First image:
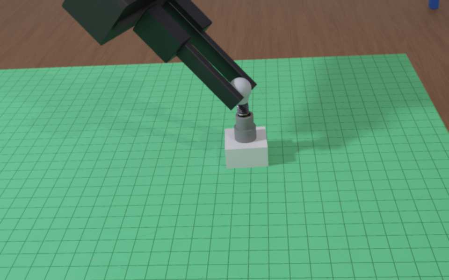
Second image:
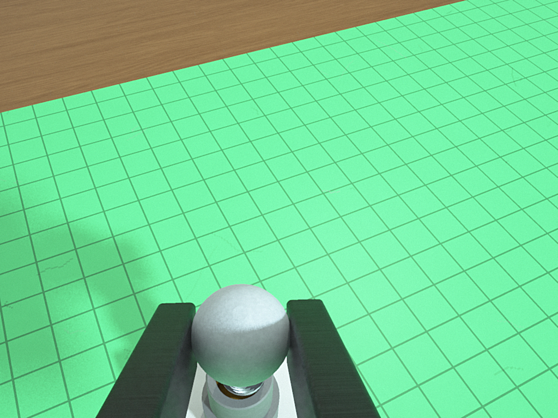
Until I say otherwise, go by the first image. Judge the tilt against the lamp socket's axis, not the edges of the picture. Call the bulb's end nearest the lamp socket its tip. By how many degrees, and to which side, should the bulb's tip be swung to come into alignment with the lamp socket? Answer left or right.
4.6 degrees, left
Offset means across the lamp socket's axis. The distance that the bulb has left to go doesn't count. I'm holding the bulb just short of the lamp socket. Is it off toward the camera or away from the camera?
It's off toward the camera.
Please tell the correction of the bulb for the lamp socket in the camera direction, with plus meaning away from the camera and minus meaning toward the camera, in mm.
+1 mm
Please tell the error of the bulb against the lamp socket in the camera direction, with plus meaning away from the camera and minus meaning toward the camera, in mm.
-1 mm
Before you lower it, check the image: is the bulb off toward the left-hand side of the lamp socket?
Yes
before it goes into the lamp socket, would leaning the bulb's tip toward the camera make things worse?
yes
